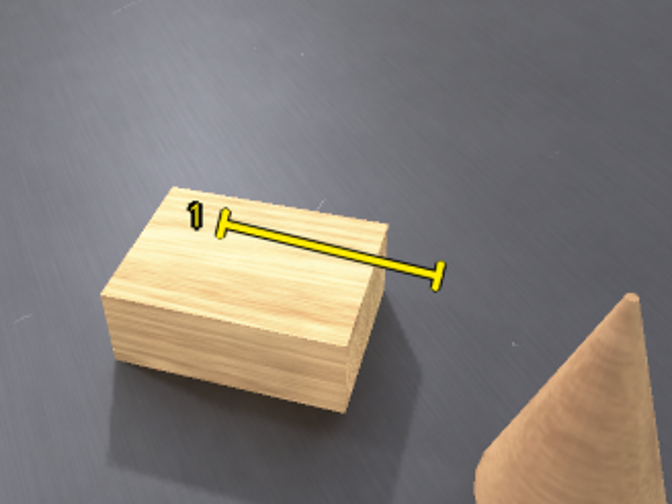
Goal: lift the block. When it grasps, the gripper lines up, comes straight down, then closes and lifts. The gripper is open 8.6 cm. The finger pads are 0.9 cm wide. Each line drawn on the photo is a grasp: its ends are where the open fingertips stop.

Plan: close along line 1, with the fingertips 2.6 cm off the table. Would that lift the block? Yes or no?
No
